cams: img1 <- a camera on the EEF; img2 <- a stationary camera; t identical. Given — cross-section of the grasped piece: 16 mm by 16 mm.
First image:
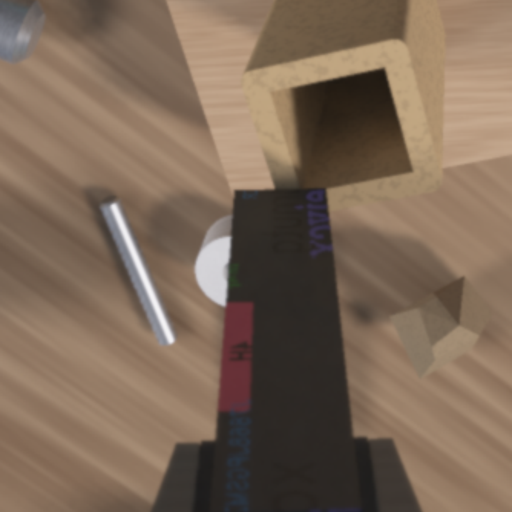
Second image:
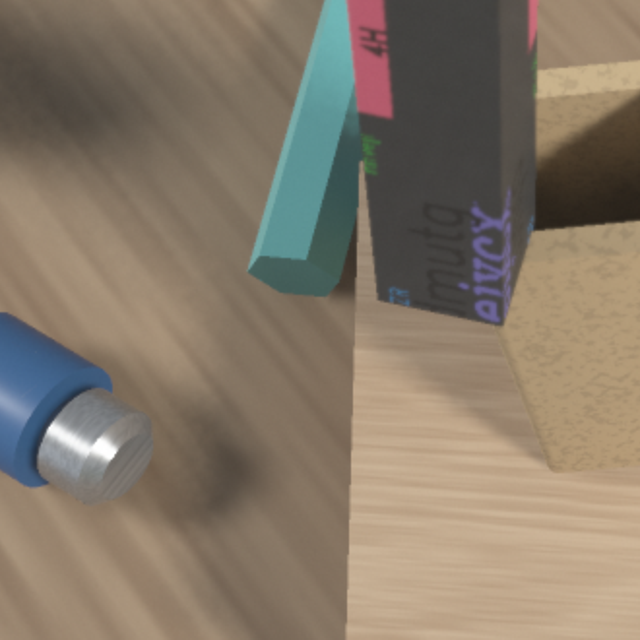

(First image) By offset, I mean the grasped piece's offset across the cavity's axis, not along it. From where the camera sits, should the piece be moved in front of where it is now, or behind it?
in front

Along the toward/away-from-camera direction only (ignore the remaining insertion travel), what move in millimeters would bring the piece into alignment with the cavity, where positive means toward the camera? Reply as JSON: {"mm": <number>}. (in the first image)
{"mm": 19.9}

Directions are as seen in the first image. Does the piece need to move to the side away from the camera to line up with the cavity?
No

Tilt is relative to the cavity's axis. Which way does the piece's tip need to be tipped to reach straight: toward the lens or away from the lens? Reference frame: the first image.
Toward the lens, by 7.0°.

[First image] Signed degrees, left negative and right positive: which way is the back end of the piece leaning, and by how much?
+6.7°

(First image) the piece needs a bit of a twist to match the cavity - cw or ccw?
ccw

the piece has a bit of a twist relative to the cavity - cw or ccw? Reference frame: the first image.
cw

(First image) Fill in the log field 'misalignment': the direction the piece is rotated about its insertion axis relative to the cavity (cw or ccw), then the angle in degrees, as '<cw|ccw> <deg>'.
cw 15.0

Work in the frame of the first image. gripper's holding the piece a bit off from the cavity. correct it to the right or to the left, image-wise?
to the right

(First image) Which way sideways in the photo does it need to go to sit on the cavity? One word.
right
